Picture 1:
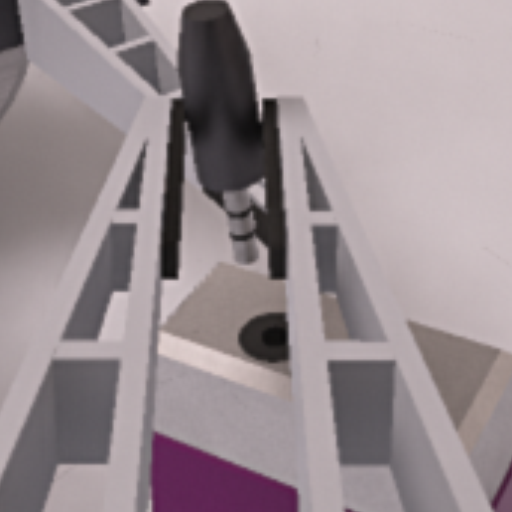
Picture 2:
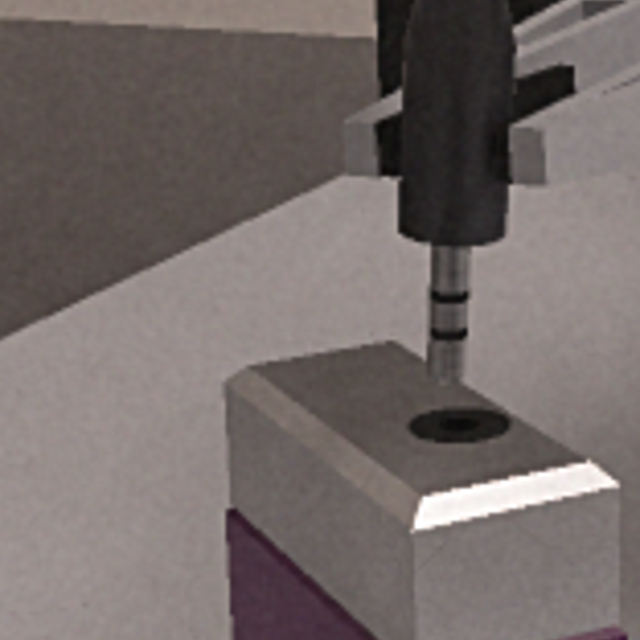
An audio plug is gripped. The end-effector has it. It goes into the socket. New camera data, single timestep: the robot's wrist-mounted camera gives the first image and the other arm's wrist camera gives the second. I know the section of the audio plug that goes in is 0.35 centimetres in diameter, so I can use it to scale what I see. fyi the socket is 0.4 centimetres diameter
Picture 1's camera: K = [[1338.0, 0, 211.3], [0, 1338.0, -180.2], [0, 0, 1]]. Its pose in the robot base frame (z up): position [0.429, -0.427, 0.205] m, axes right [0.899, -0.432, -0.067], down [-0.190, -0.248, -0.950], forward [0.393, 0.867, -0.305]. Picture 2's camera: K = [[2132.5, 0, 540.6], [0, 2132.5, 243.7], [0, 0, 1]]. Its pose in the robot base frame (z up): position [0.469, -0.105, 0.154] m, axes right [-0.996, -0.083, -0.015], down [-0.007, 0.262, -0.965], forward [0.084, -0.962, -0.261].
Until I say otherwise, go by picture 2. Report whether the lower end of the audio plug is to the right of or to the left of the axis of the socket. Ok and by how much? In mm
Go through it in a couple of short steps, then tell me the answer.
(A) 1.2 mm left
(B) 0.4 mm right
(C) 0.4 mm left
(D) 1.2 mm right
Tip at [445, 378], socket at [459, 425]
Gap along the axis ≈ 7.3 mm
Pushed straight in, it lands at [447, 453]
Its miss has a component of 12.7 px to the left
Scale that way ≈ 10.77 px/mm
Offset = 12.7 / 10.77 = 1.2 mm
=> A
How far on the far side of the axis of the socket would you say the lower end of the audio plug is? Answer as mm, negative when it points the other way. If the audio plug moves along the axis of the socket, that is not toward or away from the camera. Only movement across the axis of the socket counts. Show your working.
Picture 2: tip at [445, 378], socket at [459, 425]
Picture 1: tip at [247, 259], socket at [275, 337]
Let g be the gap along the axis, d the offset away from picture 2's camera, and s the offset to the right in picture 2
s ≈ -1.2 mm
In picture 2 it looks 4.3 mm out along the axis: 0.94 g + 0.34 d = 4.3
In picture 1 it looks 10.0 mm out along the axis: 0.78 g - 0.53 d - 0.35 s = 10.0
Solving: g = 7.3 mm, d = -7.4 mm
=> -7.4
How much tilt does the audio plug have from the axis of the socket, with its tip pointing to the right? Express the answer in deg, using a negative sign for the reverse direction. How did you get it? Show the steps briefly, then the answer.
Tip at [445, 378]
30 mm back along its center line: [459, 53]
If it were straight, that would be at [436, 49]
The difference has a component of 23.2 px to the right
At about 11.59 px/mm, that's 23.2 / 11.59 = 2.0 mm
Its tail end leans asin(2.0 / 30) = 4° that way, so its tip points to the left
=> -4
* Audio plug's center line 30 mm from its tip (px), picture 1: [214, 64]
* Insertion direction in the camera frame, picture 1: [0.07, 0.95, 0.31]
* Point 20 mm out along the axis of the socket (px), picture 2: [454, 220]
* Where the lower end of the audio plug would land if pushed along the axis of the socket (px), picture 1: [250, 304]
